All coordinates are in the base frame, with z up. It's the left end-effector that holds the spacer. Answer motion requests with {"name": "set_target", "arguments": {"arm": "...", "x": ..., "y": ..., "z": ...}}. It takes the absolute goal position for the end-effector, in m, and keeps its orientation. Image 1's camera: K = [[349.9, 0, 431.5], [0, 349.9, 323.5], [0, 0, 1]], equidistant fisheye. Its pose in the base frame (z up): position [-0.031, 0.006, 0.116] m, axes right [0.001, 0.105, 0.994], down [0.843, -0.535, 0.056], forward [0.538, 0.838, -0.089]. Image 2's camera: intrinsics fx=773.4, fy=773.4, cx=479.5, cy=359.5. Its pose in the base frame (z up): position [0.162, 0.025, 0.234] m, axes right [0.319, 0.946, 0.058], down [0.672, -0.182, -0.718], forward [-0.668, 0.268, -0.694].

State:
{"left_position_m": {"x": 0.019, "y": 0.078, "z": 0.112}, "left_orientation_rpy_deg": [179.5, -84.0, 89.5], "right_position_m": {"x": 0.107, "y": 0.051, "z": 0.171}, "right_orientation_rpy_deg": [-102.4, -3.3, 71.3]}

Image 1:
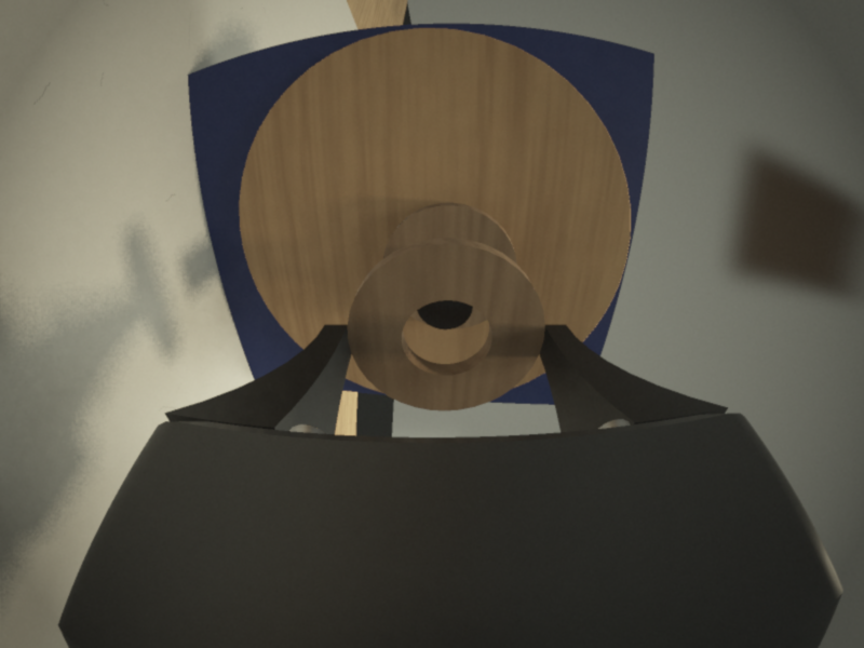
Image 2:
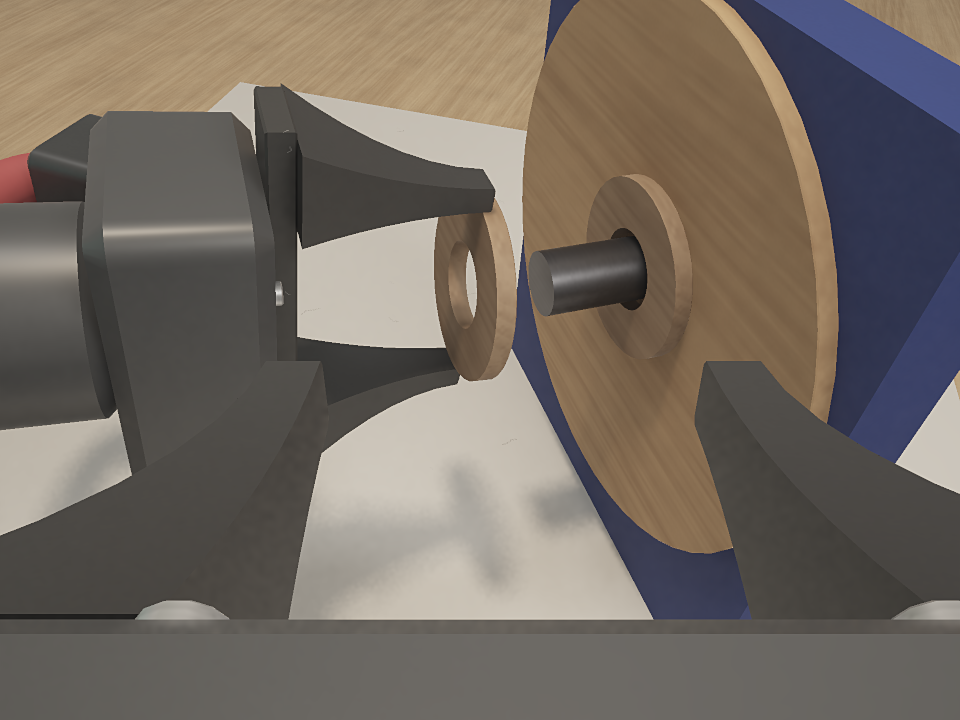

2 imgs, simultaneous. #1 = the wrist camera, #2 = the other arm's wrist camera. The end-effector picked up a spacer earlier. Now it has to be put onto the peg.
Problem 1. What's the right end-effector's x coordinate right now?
0.107 m

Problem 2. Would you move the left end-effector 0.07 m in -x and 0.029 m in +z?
{"name": "set_target", "arguments": {"arm": "left", "x": -0.051, "y": 0.078, "z": 0.141}}
